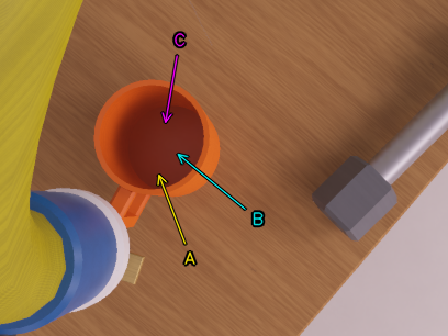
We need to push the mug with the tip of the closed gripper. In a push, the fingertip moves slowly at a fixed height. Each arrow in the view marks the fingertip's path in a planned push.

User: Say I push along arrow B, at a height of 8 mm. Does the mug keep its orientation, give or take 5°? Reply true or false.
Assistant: false
